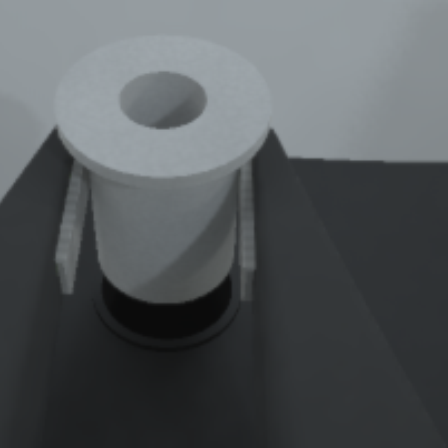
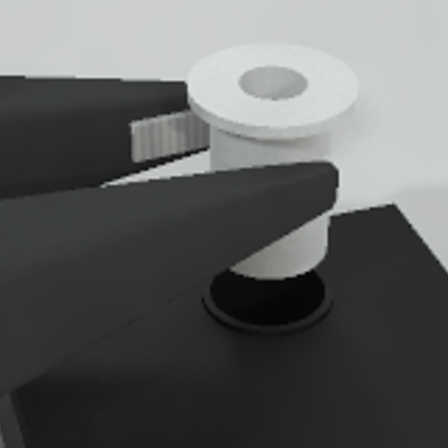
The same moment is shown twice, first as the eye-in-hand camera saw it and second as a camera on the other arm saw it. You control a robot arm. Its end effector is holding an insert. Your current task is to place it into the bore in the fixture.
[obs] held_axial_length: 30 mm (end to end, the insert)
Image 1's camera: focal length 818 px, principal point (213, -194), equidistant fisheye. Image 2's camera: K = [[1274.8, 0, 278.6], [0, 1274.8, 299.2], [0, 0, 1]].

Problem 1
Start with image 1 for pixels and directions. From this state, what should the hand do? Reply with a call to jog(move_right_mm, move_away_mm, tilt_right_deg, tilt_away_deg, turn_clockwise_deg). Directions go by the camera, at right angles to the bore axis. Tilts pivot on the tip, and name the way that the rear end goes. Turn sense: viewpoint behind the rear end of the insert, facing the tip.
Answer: jog(0.0, 0.1, 0, 0, 0)
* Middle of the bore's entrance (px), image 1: (166, 286)
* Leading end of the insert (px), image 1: (165, 249)
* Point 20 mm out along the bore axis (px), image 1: (164, 204)
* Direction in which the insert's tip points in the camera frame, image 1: [-0.02, 0.93, 0.36]
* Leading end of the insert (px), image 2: (268, 243)
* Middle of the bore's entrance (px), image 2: (267, 289)
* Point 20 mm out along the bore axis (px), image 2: (270, 191)
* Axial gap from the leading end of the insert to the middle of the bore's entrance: 9.7 mm
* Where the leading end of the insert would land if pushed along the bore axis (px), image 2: (267, 289)
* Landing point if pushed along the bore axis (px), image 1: (166, 287)
